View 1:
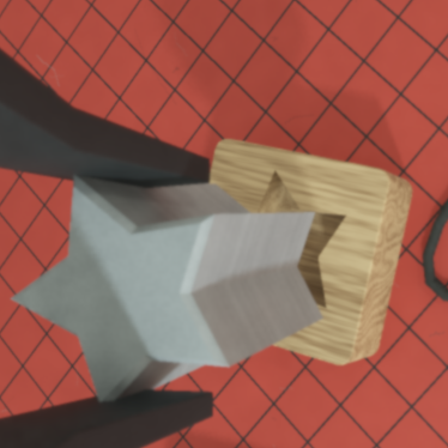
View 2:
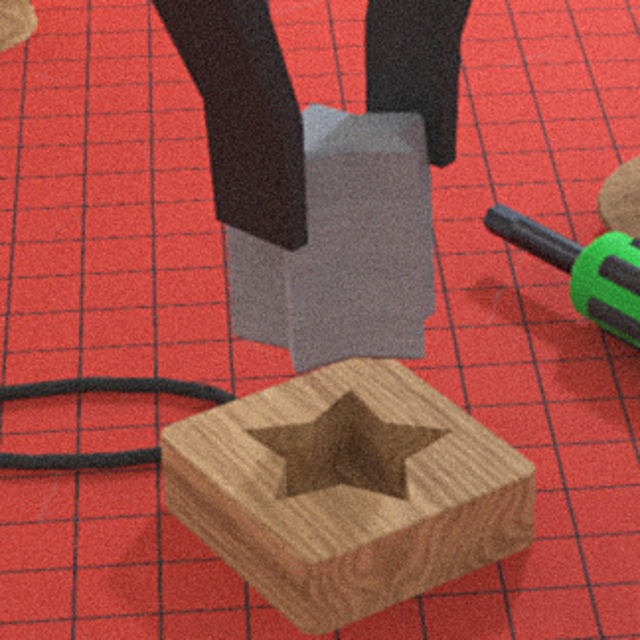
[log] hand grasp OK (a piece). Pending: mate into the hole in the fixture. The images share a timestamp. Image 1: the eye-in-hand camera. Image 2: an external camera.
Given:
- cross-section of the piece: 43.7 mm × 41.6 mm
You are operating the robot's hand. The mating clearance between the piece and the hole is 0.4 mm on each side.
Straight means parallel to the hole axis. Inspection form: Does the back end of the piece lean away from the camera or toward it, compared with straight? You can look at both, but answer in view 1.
The back end leans 9° toward the camera.
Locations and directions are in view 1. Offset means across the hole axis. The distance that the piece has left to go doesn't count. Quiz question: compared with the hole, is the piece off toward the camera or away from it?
Toward it
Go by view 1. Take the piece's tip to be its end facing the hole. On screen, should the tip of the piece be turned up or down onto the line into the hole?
down
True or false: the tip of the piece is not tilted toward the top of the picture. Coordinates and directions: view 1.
False
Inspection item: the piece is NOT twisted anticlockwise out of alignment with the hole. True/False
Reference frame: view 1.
False
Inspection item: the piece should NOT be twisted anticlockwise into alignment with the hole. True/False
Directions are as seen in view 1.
True
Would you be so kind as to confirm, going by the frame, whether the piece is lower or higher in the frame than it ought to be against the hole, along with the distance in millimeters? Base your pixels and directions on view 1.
Lower, 5.9 mm
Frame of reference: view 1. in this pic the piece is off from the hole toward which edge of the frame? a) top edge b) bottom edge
b
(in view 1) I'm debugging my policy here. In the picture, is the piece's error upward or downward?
Downward
